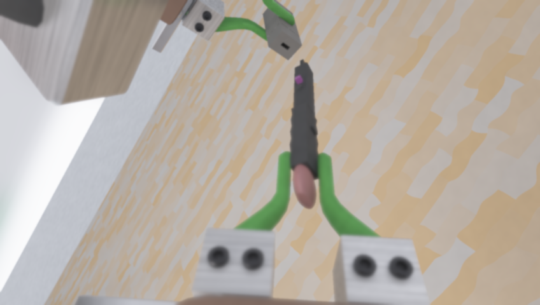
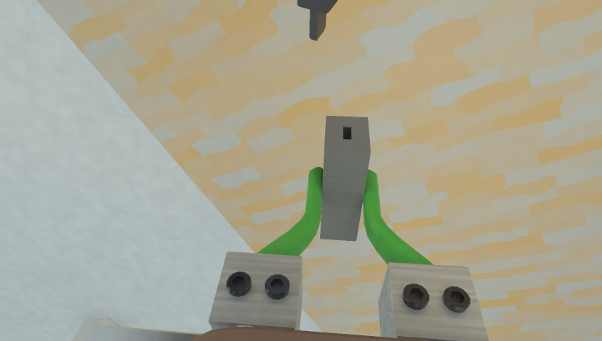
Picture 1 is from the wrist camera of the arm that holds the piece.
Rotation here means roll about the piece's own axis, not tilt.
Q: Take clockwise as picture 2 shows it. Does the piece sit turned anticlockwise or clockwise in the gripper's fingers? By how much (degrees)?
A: 30° anticlockwise
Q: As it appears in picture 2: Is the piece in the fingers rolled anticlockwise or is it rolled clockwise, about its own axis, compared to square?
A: Anticlockwise
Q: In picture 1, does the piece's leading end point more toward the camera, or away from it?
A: Away
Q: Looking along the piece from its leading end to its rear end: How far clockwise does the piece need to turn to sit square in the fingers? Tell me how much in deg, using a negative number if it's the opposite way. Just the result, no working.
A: -30
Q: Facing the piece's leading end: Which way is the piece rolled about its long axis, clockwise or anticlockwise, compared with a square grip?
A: Clockwise
